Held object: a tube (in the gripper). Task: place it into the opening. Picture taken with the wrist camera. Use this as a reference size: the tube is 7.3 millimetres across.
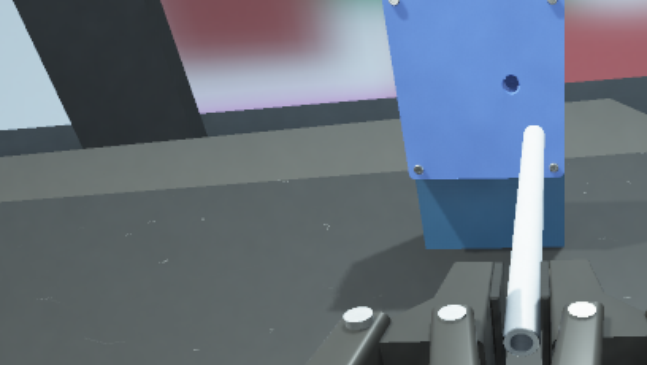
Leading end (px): (534, 135)
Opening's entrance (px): (511, 84)
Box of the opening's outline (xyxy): [503, 76, 518, 92]
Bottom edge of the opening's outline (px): (511, 92)
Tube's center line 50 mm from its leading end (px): (530, 200)
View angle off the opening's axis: 11°
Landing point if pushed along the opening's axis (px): (534, 85)
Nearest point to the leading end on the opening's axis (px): (501, 134)
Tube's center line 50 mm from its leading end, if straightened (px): (533, 185)
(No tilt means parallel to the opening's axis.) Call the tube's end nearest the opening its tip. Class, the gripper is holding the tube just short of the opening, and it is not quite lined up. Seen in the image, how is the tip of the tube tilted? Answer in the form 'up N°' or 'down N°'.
up 5°
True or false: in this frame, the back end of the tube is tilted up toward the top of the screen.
False
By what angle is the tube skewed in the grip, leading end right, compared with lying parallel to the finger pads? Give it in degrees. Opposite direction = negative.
1
